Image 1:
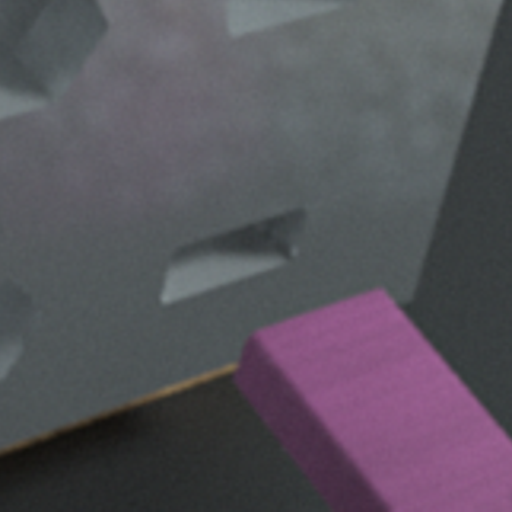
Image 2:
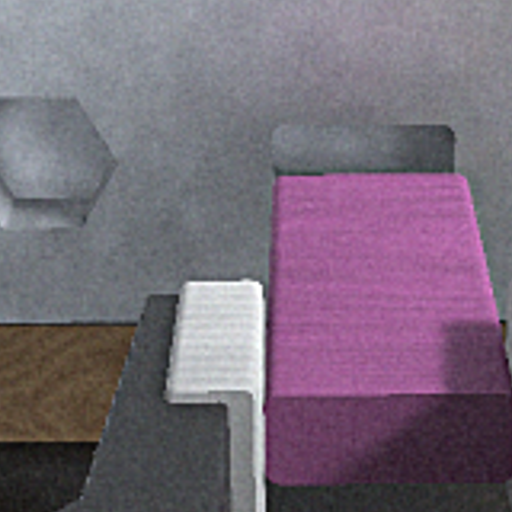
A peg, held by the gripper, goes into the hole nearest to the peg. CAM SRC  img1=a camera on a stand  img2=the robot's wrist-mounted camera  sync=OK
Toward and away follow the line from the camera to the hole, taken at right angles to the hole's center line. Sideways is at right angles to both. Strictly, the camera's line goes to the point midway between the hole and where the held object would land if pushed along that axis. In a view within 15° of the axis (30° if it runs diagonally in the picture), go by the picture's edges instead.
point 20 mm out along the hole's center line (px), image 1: [328, 355]
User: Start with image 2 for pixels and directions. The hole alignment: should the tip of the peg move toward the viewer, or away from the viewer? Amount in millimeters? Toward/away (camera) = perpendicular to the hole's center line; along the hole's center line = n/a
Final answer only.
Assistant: 0.1 mm toward
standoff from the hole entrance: 16.0 mm
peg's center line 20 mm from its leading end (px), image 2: [377, 299]
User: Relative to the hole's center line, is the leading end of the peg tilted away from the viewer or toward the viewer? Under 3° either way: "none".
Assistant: toward
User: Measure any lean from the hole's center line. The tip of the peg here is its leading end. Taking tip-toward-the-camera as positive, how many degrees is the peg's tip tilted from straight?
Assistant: 4 degrees
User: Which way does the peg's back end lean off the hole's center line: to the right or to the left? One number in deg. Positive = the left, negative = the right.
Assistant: 1
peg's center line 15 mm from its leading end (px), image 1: [379, 422]
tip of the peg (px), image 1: [308, 335]
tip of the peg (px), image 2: [370, 211]
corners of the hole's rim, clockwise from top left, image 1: [173, 249], [309, 204], [295, 259], [160, 305]
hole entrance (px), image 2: [363, 162]
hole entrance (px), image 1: [235, 254]
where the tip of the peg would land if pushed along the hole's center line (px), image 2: [363, 163]
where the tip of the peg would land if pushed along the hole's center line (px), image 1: [235, 255]
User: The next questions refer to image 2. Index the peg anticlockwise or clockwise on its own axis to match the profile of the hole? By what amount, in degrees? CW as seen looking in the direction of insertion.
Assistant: 0°
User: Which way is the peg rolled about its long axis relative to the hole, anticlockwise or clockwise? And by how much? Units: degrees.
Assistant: 0°
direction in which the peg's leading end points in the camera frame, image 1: [-0.49, -0.56, 0.67]
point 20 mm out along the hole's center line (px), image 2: [371, 224]
